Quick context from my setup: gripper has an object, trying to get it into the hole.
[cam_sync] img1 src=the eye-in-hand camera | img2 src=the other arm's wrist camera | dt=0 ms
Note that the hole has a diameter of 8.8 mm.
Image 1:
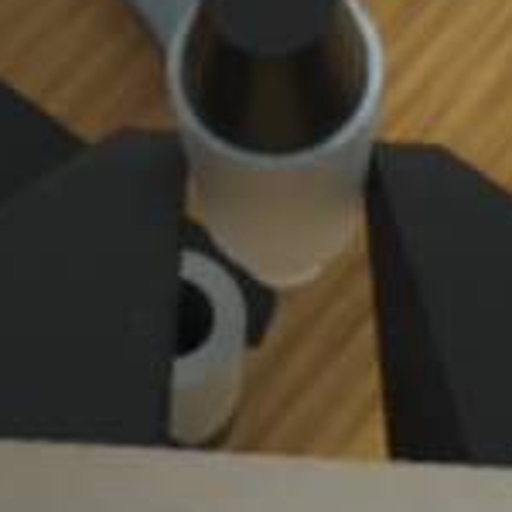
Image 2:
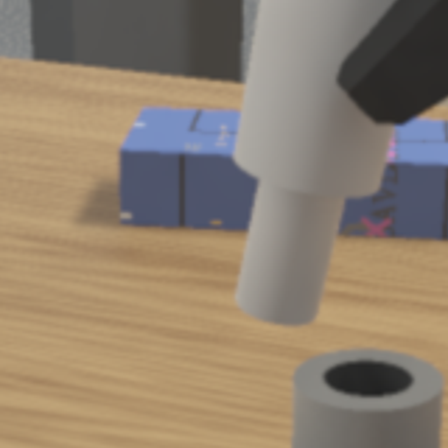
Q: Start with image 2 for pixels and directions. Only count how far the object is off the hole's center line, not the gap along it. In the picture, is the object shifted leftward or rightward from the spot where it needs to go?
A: It's shifted leftward.

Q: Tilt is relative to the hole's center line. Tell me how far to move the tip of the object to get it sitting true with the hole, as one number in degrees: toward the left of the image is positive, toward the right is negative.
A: -11°

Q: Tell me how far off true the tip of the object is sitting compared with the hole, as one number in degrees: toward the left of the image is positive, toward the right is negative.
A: 11°

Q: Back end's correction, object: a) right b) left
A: b

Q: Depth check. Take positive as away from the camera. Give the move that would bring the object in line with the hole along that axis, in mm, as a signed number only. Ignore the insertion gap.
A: -8.2

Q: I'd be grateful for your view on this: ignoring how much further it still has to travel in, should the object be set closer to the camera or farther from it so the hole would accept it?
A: closer

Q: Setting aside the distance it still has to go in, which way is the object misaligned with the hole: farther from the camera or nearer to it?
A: Farther
